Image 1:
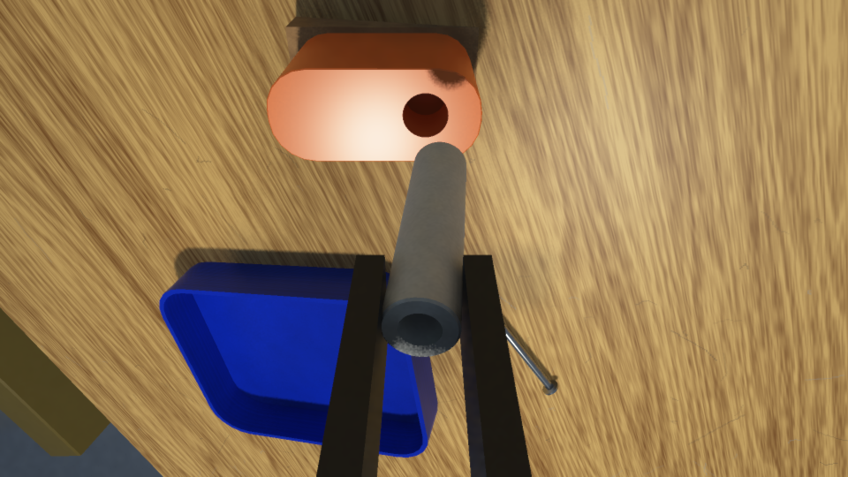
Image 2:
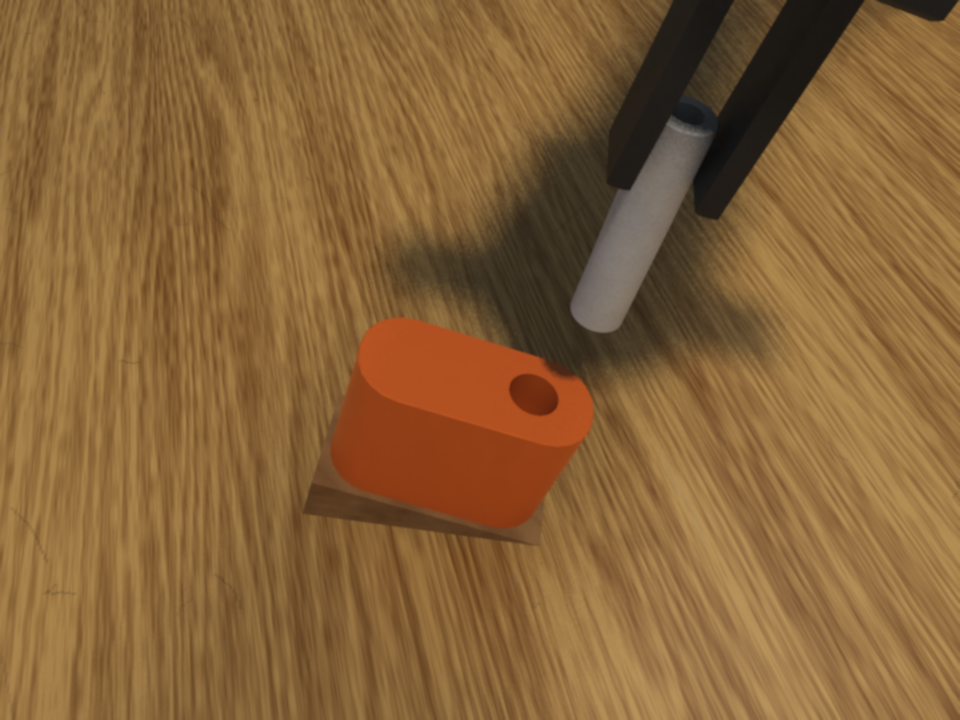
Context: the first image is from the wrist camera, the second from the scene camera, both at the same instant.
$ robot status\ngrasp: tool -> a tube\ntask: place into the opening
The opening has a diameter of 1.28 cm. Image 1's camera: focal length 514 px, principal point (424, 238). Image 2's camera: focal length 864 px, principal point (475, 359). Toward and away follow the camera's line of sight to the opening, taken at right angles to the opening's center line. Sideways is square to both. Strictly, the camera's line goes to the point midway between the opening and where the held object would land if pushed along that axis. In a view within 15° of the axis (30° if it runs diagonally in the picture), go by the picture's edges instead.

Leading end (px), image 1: (440, 166)
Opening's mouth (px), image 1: (425, 115)
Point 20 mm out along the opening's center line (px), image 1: (425, 145)
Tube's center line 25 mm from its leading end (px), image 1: (432, 227)
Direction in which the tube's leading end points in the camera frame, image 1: [0.08, -0.57, 0.81]
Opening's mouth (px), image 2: (533, 394)
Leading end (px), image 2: (596, 311)
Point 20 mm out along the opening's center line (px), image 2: (563, 342)
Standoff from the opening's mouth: 31.8 mm
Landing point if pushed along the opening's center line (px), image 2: (546, 397)
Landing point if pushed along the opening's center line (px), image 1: (437, 115)
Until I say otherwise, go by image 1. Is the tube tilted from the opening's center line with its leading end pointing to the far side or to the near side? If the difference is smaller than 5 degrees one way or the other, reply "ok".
ok
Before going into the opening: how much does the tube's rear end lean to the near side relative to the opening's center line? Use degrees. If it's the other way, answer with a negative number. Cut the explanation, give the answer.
-1
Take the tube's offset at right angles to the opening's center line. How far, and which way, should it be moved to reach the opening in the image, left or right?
3.3 mm left
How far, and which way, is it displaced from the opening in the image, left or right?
3.3 mm right
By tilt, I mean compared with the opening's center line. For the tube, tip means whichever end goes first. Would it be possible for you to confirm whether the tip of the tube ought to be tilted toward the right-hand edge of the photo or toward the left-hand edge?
It ought to be tilted toward the left-hand edge.
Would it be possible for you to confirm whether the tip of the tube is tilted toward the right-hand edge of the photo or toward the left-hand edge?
It is tilted toward the right-hand edge.
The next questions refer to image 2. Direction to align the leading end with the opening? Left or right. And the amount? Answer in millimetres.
3.0 mm left
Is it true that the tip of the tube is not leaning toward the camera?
Yes
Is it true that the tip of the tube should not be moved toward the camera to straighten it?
No
